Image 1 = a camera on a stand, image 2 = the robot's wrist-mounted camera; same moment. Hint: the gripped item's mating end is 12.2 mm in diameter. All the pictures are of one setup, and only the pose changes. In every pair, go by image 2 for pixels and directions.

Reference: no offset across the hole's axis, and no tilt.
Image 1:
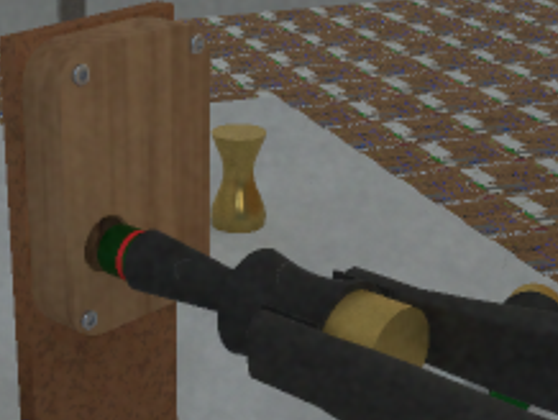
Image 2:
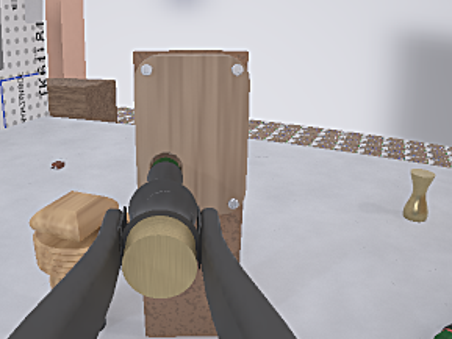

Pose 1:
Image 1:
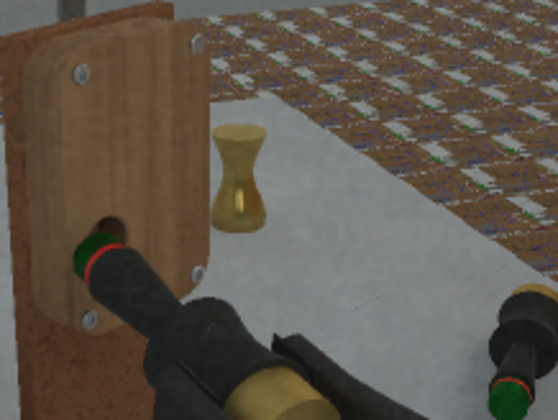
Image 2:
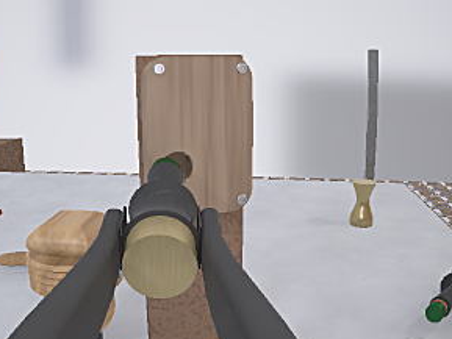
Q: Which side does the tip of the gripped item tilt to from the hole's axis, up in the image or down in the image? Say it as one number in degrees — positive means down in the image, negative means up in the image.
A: -8
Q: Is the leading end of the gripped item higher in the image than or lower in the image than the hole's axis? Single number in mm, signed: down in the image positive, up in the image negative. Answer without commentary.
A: 0.5
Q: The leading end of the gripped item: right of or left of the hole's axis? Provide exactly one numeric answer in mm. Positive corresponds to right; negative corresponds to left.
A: -5.7
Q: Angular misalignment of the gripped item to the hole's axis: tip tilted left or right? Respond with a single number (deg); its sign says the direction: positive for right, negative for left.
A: 14

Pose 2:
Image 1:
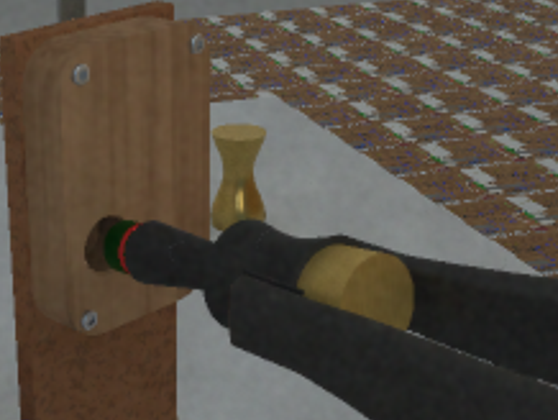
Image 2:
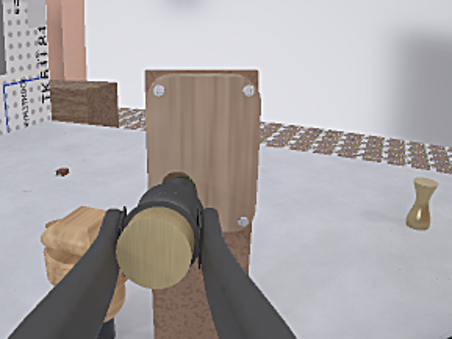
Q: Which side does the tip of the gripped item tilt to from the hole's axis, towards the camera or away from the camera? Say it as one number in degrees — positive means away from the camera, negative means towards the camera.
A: 9
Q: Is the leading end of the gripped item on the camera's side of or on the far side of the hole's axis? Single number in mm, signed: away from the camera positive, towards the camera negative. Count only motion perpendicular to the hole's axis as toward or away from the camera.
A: -0.1
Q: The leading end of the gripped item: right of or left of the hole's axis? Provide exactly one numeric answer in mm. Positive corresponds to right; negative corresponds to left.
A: 2.0
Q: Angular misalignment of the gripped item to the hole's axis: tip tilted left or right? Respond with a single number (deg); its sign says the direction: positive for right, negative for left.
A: 6

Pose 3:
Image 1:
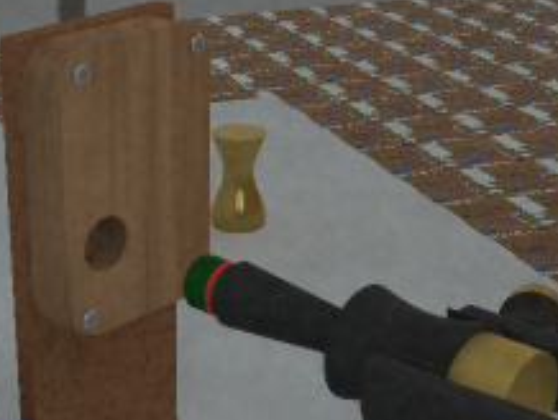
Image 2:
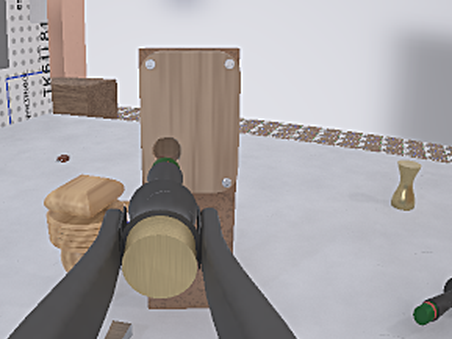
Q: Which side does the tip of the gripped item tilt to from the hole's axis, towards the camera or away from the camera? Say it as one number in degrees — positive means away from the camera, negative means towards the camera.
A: 0
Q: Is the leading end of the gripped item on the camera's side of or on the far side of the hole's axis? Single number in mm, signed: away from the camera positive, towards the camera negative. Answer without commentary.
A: -0.2
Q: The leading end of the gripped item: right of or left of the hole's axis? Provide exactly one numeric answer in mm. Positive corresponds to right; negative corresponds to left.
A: 0.0
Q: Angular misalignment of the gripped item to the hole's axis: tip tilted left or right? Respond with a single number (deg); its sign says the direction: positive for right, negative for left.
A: 0
